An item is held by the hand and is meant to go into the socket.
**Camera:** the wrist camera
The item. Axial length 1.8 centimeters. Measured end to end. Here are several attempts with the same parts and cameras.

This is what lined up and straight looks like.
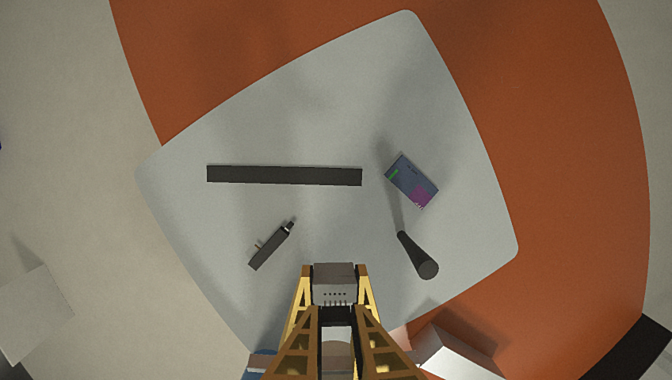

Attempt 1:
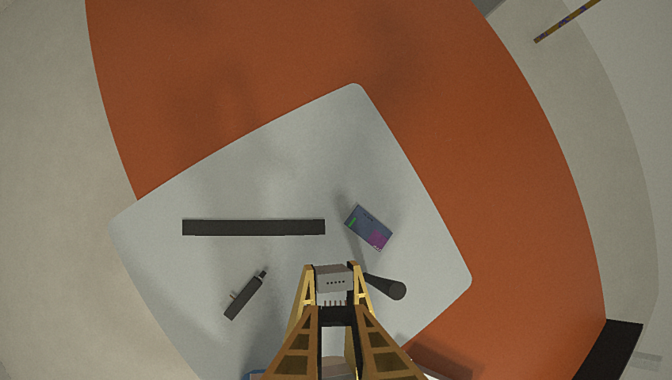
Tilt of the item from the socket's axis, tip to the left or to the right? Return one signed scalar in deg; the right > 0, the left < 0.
12
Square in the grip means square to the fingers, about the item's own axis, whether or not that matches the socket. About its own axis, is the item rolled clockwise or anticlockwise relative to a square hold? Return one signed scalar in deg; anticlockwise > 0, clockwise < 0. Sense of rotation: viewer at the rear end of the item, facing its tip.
0
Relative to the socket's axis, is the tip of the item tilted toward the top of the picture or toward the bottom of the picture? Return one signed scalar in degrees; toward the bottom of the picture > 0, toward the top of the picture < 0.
-18
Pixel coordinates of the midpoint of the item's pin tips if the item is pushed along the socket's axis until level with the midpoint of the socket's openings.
[321, 283]

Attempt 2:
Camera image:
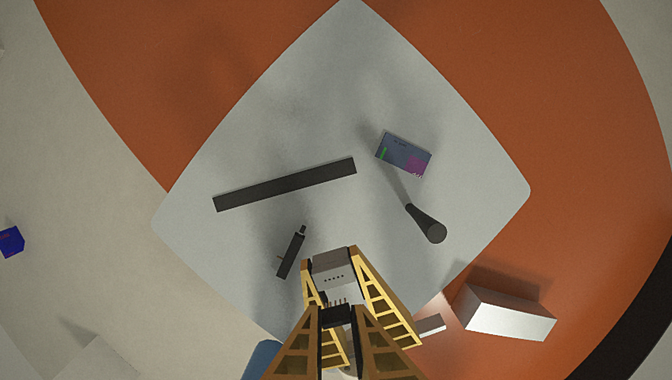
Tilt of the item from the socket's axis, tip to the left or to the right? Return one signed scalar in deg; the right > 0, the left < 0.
0
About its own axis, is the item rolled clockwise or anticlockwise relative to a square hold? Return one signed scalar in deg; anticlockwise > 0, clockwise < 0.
18
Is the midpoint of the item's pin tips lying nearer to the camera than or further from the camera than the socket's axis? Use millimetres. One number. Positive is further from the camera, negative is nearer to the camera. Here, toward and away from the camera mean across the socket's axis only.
0.0
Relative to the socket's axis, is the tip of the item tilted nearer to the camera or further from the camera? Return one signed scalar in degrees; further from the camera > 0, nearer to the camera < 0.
0
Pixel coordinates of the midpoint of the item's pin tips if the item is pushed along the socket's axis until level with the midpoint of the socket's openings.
[333, 278]

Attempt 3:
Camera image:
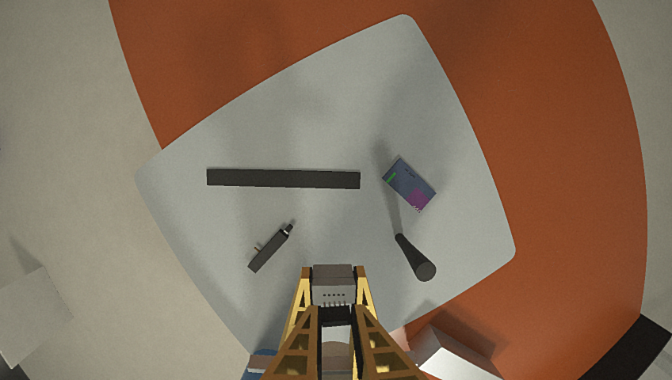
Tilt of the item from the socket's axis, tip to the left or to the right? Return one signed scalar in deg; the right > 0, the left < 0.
-2
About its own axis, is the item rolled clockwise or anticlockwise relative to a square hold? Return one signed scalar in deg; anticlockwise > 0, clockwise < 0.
3
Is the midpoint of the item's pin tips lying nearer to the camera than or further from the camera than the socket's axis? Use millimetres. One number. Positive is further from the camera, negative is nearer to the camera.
-2.1
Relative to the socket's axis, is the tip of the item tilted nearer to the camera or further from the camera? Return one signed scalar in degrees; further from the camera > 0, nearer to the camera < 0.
2
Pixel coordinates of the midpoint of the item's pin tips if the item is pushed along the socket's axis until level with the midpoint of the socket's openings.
[333, 291]
